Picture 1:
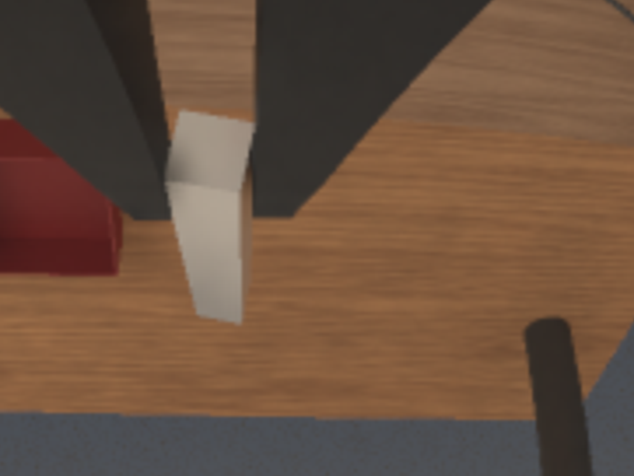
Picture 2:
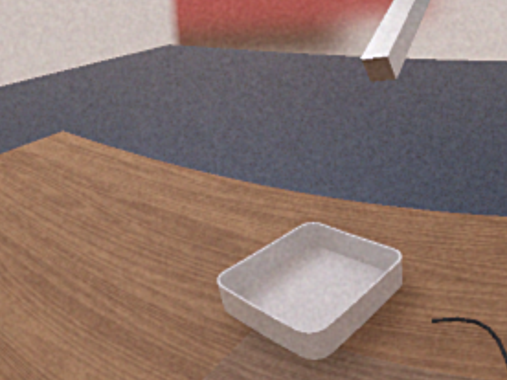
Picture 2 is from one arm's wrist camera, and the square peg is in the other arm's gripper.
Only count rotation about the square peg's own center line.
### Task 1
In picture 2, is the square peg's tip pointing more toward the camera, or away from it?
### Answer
toward
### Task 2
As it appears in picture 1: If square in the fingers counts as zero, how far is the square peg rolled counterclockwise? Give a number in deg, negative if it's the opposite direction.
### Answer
-11
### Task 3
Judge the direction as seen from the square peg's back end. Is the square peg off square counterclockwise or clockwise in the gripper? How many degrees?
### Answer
clockwise, 11°
